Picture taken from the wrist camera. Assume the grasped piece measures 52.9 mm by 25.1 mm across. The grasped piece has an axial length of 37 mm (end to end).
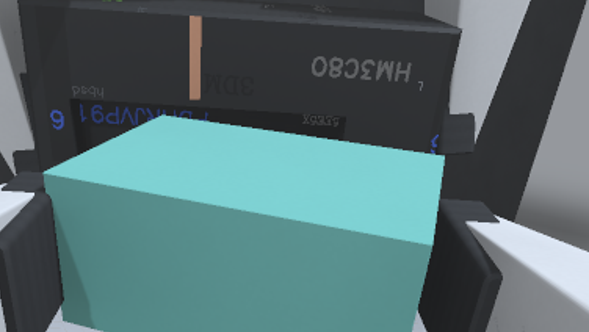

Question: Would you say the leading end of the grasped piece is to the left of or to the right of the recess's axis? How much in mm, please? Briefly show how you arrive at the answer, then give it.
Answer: Leading end at (288, 198), recess at (206, 172)
Gap along the axis ≈ 10.8 mm
Pushed straight in, it lands at (286, 179)
Its miss has a component of 80.3 px to the right
Scale that way ≈ 4.79 px/mm
Offset = 80.3 / 4.79 = 16.8 mm
Answer: 16.8 mm right
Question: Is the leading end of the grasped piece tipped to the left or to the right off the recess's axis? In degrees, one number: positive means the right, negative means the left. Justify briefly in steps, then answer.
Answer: Leading end at (288, 198)
30 mm back along its center line: (234, 267)
If it were straight, that would be at (294, 275)
The difference has a component of 60.8 px to the left
At about 6.77 px/mm, that's 60.8 / 6.77 = 9.0 mm
Its back end leans asin(9.0 / 30) = 17° that way, so its leading end points to the right
Answer: 17
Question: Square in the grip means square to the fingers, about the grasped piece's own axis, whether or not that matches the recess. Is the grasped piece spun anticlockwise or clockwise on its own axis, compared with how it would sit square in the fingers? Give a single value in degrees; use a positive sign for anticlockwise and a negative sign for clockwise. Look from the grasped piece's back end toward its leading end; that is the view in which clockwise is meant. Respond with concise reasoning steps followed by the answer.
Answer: Across its leading end, its midline runs from (163, 176) to (429, 223)
Square in the fingers, that would run from (163, 175) to (429, 224)
So it's rolled about 0°
Answer: 0
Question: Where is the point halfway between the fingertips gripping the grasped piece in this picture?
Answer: (248, 239)
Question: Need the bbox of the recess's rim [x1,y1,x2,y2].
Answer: [69, 98, 346, 239]
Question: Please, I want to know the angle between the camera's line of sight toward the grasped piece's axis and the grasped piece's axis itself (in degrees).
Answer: 25
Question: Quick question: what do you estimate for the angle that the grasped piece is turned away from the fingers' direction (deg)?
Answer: 17
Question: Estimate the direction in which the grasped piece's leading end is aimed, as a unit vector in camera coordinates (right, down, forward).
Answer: [0.33, -0.46, 0.83]
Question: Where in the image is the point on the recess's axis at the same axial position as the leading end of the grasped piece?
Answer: (201, 191)
